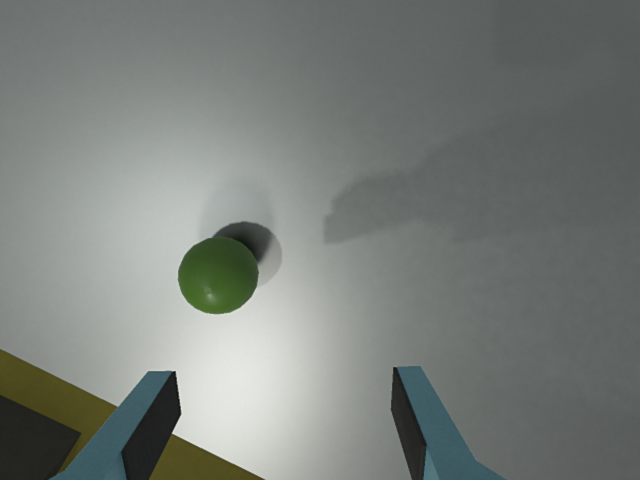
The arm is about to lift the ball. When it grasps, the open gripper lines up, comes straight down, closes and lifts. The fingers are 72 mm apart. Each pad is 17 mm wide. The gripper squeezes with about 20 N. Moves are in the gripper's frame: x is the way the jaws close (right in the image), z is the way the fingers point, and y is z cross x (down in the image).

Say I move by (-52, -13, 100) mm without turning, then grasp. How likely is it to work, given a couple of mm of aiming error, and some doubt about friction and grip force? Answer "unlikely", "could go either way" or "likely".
likely
